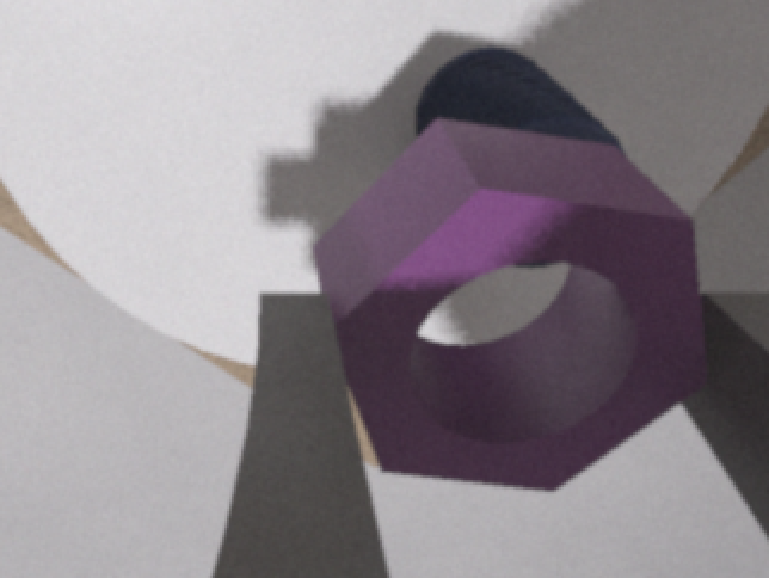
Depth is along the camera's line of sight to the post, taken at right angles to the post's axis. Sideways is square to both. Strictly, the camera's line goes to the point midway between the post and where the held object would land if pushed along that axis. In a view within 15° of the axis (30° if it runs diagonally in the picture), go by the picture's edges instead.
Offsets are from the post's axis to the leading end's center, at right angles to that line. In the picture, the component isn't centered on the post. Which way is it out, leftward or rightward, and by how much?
Leftward, 10 mm
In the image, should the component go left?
No
